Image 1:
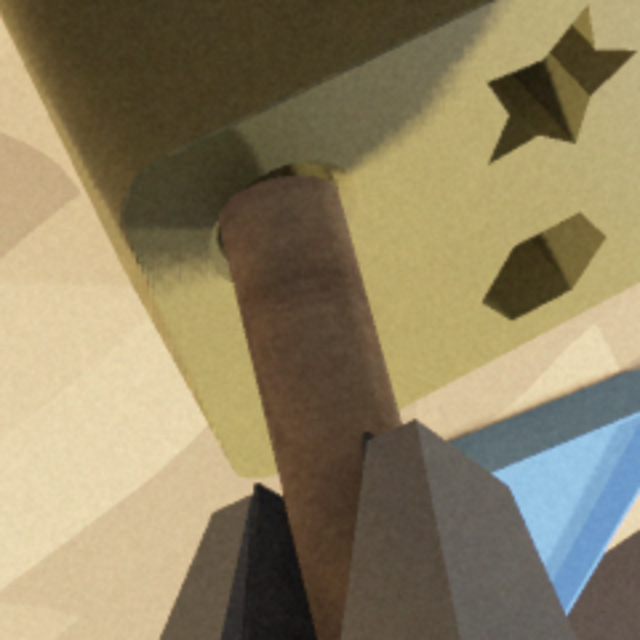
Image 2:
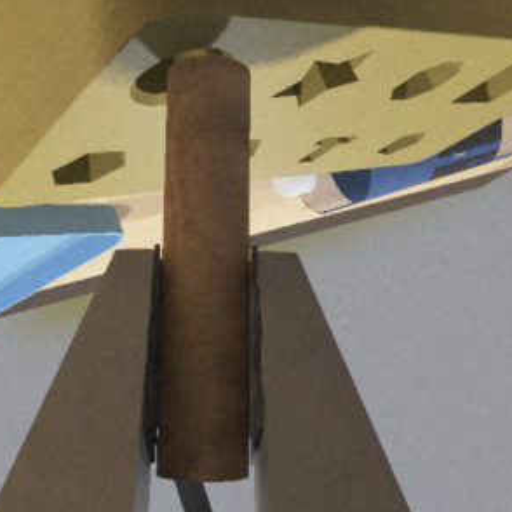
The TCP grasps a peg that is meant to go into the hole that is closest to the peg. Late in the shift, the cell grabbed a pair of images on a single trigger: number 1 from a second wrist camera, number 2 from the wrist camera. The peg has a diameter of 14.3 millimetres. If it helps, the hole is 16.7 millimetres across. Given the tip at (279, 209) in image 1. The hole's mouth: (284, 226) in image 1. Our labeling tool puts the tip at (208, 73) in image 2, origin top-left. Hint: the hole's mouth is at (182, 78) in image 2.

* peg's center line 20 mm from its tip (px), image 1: (320, 369)
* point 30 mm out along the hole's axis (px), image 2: (237, 230)
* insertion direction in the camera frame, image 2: [-0.33, -0.92, 0.22]
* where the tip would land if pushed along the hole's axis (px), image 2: (201, 54)
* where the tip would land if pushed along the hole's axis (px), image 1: (264, 188)
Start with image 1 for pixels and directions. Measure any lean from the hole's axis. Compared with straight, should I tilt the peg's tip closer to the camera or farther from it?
Farther from the camera.
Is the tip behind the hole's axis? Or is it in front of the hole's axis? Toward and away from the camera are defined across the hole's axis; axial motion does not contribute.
in front
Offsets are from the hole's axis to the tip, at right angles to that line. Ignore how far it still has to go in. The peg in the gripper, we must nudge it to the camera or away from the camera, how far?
Away from the camera, 7.9 mm.
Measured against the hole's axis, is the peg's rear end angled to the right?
no
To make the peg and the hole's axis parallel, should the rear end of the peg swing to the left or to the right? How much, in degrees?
17 deg right
